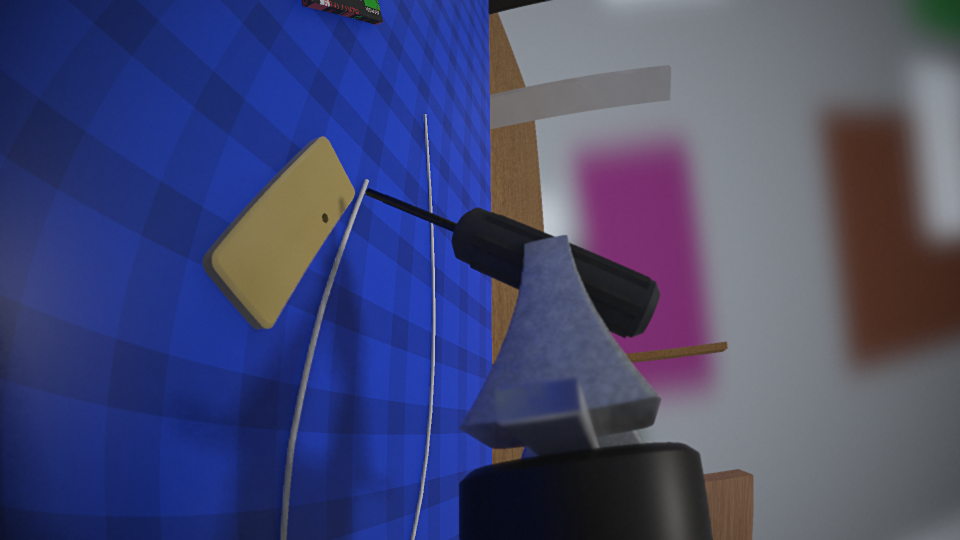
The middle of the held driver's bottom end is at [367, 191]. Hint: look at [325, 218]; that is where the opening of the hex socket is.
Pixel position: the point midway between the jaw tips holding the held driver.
[553, 264]
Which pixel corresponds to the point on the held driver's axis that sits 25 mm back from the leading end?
[413, 210]
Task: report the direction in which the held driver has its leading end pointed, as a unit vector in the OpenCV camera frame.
[-0.87, -0.40, 0.30]
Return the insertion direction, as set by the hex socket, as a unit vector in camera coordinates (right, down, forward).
[-0.95, 0.11, 0.30]
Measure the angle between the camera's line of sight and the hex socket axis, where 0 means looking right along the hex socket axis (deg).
52
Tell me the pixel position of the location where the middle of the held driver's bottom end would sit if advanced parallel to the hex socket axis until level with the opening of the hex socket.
[340, 198]
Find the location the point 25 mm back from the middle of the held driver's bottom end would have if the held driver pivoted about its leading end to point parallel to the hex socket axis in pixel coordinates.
[418, 179]
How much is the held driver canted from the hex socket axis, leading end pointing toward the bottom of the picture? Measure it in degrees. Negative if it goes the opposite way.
-28
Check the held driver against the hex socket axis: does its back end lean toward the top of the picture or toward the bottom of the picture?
down
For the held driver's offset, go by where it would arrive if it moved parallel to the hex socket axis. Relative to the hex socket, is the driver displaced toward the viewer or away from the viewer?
Away from the viewer
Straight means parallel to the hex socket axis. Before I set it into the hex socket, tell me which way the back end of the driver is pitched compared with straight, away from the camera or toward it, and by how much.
Toward the camera by 11°
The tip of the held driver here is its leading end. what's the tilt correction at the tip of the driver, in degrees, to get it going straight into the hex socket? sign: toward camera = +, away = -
+11°
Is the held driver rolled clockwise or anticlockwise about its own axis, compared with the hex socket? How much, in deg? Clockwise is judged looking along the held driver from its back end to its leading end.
Hard to tell from this view: probably between 17 degrees clockwise and 26 degrees anticlockwise. I'd look again from closer, or from another side.
